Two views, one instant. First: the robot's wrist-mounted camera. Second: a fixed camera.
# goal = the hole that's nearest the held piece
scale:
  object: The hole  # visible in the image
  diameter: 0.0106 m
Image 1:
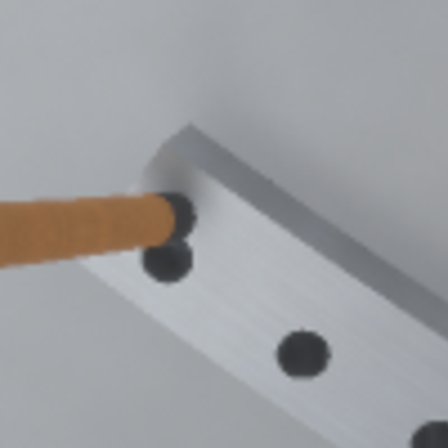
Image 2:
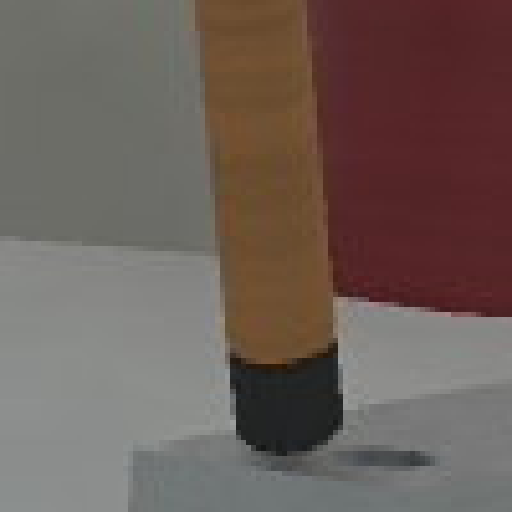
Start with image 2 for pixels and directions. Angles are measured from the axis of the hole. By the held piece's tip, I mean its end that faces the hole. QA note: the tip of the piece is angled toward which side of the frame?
Right
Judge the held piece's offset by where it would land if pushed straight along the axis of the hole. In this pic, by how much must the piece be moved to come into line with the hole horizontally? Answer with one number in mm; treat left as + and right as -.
-8.9 mm
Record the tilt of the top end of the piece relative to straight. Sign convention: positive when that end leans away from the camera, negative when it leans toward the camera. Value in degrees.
-16°
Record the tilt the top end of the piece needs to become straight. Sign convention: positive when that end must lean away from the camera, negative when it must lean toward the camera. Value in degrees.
16°
